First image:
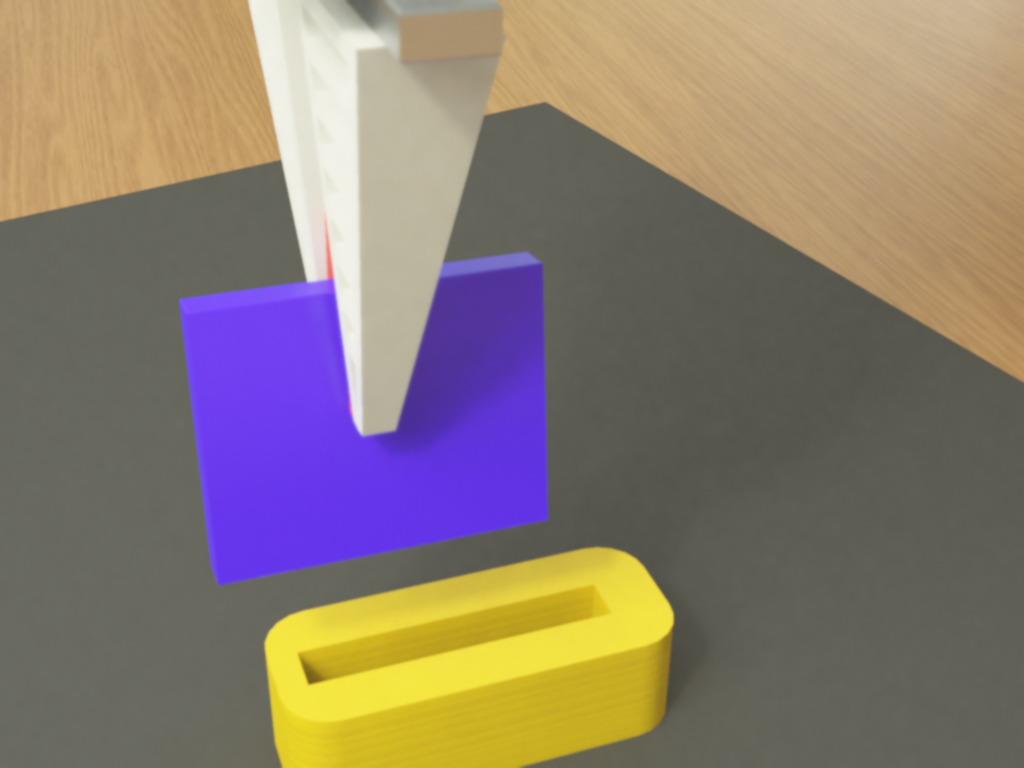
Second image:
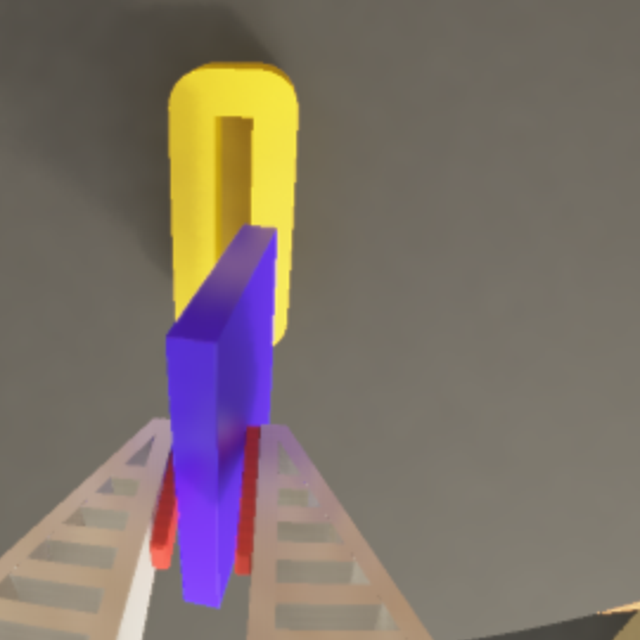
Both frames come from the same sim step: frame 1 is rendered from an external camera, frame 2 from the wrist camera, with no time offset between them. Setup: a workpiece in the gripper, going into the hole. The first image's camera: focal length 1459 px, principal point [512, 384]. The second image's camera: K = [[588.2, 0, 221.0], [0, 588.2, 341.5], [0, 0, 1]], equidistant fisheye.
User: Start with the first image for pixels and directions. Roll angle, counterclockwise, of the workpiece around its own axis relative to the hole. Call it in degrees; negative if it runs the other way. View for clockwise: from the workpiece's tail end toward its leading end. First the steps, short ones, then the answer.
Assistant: Across its leading end, its midline runs from [215, 576] to [540, 512]
Matched to the hole, that would run from [214, 575] to [540, 512]
So it's rolled about 1° counterclockwise
Answer: 1

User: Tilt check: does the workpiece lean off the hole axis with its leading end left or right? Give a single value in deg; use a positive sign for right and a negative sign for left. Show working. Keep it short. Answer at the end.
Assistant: Leading end at [383, 542]
10 mm back along its center line: [379, 488]
If it were straight, that would be at [381, 493]
The difference has a component of 1.5 px left
At about 6.26 px/mm, that's 1.5 / 6.26 = 0.2 mm
Its tail end leans asin(0.2 / 10) = 1° that way, so its leading end points right
Answer: 1

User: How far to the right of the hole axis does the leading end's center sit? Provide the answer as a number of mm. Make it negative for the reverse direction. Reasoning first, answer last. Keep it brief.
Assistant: Leading end at [383, 542], hole at [457, 632]
Gap along the axis ≈ 30.1 mm
Pushed straight in, it lands at [389, 679]
Its miss has a component of 68.8 px left
Scale that way ≈ 5.63 px/mm
Offset = 68.8 / 5.63 = 12.2 mm
Answer: -12.2

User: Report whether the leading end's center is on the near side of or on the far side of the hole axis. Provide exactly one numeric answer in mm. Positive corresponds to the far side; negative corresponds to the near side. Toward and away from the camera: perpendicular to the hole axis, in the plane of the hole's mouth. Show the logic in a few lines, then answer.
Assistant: The first image: leading end at [383, 542], hole at [457, 632]
The second image: leading end at [257, 350], hole at [232, 232]
Let g be the gap along the axis, d the offset away from the first image's camera, and s the offset to the right in the first image
s ≈ -12.2 mm
In the first image it looks 14.7 mm out along the axis: 0.75 g + 0.67 d + 0.02 s = 14.7
In the second image it looks 10.0 mm across the axis (right is positive): -1.0 d + 0.1 s = 10.0
Solving: g = 29.9 mm, d = -11.2 mm
Answer: -11.2

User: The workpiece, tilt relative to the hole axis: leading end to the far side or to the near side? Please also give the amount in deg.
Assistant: near side, 9 degrees
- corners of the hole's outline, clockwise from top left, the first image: [296, 652], [593, 584], [612, 613], [308, 685]
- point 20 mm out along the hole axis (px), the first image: [456, 545]
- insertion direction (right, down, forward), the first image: [-0.01, 0.85, 0.53]
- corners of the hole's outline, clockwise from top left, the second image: [214, 116], [253, 117], [248, 334], [215, 332]
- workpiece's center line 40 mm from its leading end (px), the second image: [205, 477]
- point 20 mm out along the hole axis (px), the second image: [226, 265]
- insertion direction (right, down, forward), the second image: [0.09, -0.52, 0.85]
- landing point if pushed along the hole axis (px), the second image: [261, 288]

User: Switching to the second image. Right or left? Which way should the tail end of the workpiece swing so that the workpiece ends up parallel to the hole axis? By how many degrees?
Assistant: right, 9 degrees

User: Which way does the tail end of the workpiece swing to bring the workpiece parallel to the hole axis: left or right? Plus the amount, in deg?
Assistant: right, 9 degrees
